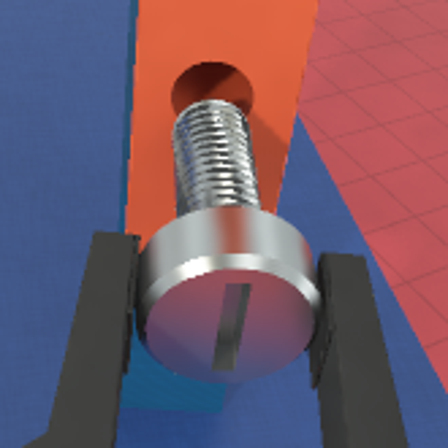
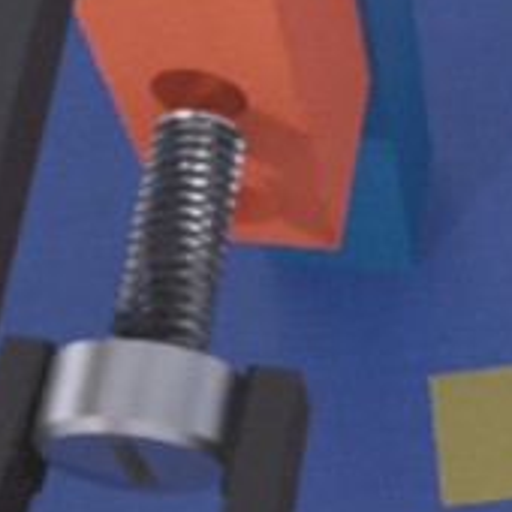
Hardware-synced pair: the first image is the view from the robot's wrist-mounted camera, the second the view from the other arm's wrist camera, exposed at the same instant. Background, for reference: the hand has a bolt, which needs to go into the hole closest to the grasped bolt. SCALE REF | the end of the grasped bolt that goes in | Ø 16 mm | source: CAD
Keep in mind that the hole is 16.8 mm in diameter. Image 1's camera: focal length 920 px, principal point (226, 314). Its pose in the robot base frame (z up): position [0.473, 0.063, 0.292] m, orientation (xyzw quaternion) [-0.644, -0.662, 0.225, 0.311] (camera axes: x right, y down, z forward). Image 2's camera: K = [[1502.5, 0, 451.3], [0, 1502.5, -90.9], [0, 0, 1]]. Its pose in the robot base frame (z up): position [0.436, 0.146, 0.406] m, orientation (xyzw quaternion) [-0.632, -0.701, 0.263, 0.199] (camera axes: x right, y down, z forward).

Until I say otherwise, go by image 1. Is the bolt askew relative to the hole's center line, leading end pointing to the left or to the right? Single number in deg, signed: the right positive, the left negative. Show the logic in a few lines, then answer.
Leading end at (211, 130)
50 mm back along its center line: (228, 304)
If it were straight, that would be at (214, 302)
The difference has a component of 13.8 px to the right
At about 6.07 px/mm, that's 13.8 / 6.07 = 2.3 mm
Its rear end leans asin(2.3 / 50) = 3° that way, so its leading end points to the left
Final answer: -3
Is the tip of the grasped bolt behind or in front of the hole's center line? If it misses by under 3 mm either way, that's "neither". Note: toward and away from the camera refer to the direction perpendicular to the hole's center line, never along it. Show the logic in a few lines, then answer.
Image 1: leading end at (211, 130), hole at (212, 98)
Image 2: leading end at (200, 130), hole at (198, 95)
Let g be the gap along the axis, d the offset away from image 1's camera, and s the offset to the right in image 1
s ≈ -0.4 mm
In image 1 it looks 6.3 mm out along the axis: 0.53 g + 0.85 d = 6.3
In image 2 it looks 5.7 mm out along the axis: 0.88 g + 0.44 d - 0.21 s = 5.7
Solving: g = 3.9 mm, d = 5.0 mm
Final answer: Behind
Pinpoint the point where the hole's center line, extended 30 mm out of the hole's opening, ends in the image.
(214, 189)
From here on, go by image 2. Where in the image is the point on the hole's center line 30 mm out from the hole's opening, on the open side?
(155, 260)
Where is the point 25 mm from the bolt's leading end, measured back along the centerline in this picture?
(173, 268)
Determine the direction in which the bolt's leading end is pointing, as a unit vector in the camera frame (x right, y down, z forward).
[0.07, -0.79, 0.61]
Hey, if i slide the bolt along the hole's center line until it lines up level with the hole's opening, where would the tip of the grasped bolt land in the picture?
(205, 111)
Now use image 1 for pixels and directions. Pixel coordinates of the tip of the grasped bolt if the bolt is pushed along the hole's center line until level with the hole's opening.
(210, 119)
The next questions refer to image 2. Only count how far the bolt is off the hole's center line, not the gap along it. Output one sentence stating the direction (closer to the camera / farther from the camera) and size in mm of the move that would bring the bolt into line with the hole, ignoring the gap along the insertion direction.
Move it 4.7 mm closer to the camera.
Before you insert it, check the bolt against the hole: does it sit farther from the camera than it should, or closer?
Farther
